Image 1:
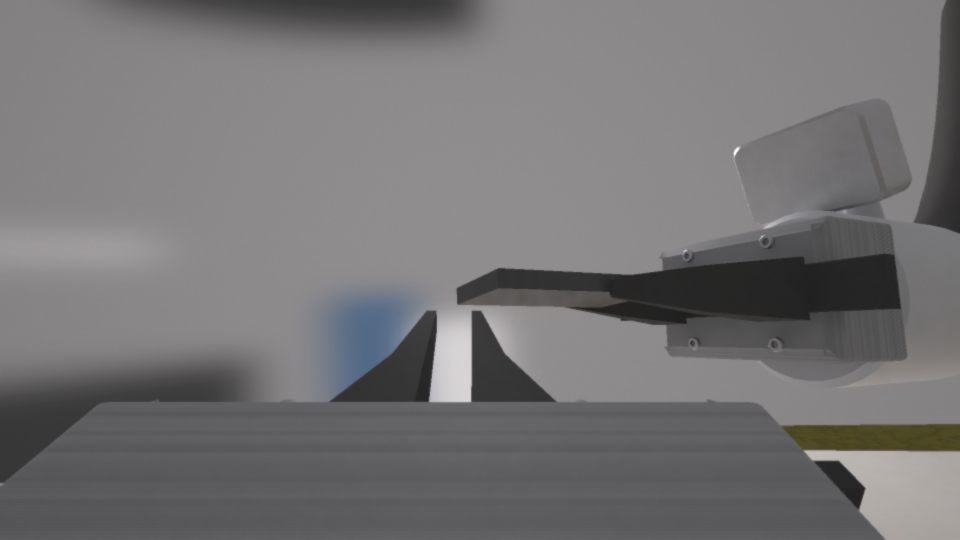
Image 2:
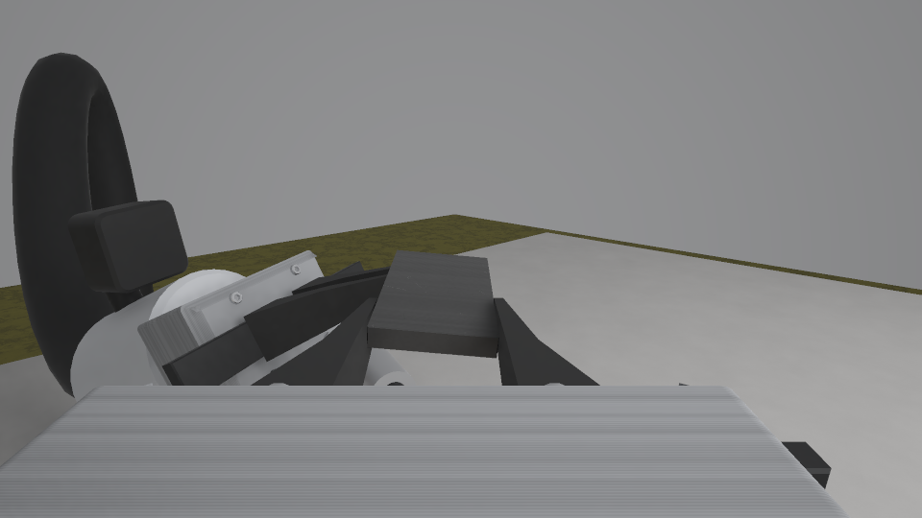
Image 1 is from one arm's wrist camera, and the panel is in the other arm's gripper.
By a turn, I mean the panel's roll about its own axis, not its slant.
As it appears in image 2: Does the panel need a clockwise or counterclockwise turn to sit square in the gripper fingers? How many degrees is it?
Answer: 5 deg counterclockwise

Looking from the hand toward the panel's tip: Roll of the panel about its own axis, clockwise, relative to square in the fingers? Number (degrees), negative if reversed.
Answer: +5

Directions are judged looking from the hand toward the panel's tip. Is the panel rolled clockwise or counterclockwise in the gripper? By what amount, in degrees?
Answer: 5 deg clockwise
